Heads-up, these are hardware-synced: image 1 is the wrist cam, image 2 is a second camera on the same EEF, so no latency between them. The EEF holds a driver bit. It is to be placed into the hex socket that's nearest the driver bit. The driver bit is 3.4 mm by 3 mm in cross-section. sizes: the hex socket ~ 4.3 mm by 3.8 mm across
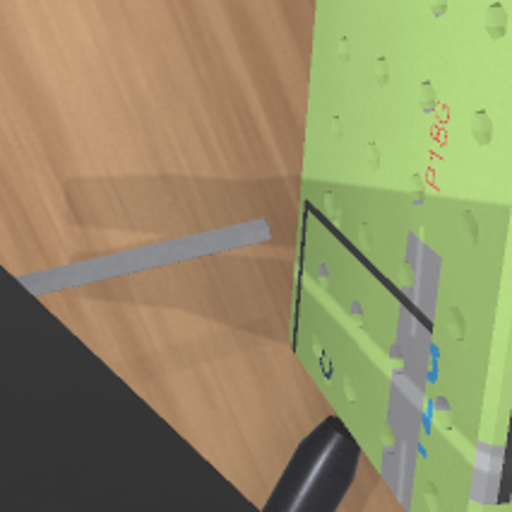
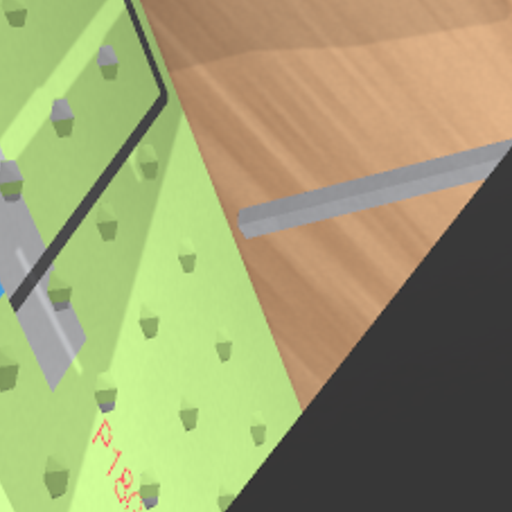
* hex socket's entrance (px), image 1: [364, 237]
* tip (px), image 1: [266, 229]
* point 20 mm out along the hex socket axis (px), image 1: [222, 242]
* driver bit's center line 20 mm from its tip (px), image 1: [127, 262]
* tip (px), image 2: [246, 223]
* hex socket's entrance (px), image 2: [107, 221]
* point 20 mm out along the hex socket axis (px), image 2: [295, 191]
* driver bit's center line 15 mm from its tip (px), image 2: [377, 189]
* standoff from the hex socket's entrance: 14.4 mm
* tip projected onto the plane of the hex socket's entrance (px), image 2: [111, 244]
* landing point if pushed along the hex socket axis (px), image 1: [369, 225]
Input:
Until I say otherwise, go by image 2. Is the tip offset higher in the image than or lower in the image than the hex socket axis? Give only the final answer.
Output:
lower
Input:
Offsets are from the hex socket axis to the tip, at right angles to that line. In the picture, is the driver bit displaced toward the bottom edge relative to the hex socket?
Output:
Yes
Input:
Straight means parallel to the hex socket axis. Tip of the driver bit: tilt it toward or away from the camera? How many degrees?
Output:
Toward, 10°
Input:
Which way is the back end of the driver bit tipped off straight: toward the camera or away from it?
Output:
The back end is tipped toward the camera.
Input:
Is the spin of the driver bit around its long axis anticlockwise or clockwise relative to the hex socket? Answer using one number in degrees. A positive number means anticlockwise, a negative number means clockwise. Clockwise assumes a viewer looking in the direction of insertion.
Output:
4
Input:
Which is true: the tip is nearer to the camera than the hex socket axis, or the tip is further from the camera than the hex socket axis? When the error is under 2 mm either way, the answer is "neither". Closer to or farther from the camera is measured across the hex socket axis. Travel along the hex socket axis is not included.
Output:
neither
